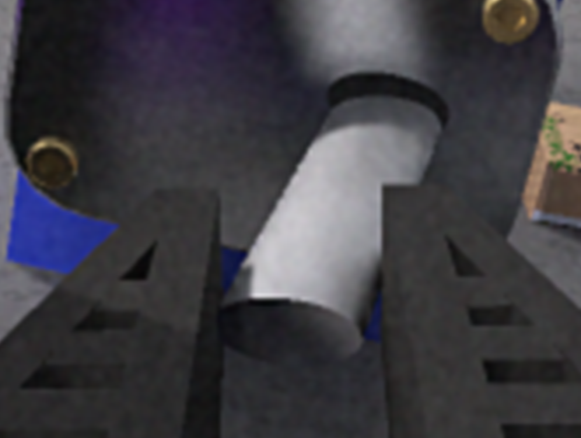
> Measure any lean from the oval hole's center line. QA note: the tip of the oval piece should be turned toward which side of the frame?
Left
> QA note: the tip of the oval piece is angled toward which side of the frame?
Right
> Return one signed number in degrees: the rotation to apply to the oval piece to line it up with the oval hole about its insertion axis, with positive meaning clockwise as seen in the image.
12
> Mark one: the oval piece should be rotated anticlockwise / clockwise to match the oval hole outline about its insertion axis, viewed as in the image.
clockwise
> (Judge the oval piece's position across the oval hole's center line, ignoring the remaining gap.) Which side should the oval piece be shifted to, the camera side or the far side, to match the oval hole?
The camera side, 1.3 mm.
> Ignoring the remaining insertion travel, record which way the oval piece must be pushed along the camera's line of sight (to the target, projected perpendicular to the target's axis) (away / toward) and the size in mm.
Toward, 1.3 mm
